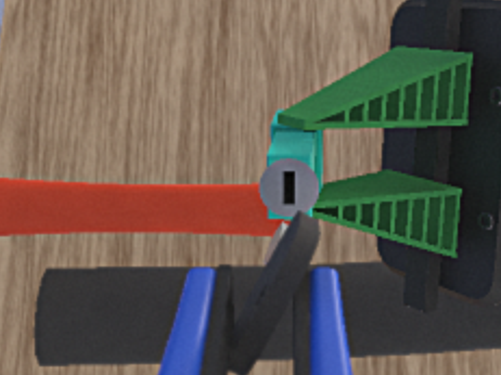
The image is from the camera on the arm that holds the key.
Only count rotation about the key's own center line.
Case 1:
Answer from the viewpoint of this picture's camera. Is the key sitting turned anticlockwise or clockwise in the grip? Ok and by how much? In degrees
Clockwise, 29°
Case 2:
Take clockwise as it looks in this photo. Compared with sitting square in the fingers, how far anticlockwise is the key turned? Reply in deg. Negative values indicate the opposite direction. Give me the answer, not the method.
-29
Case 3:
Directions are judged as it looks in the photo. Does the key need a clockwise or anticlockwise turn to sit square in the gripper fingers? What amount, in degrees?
Anticlockwise, 29°
